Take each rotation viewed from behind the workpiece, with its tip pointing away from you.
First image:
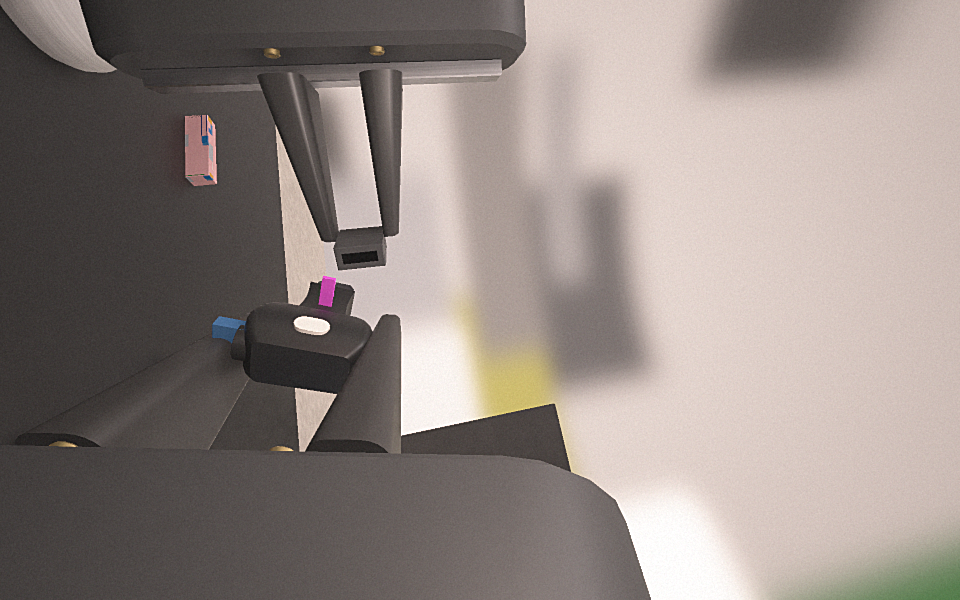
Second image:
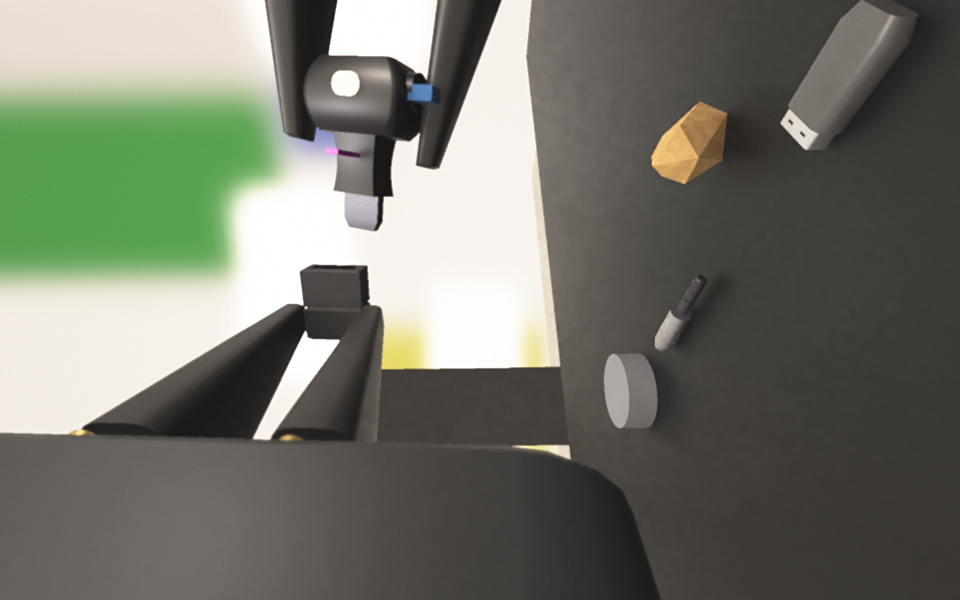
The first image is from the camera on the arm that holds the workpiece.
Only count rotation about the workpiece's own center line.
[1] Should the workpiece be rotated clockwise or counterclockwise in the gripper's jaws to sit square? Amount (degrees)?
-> 16.0 degrees counterclockwise

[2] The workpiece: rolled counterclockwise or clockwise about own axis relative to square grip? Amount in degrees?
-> 16.0 degrees clockwise
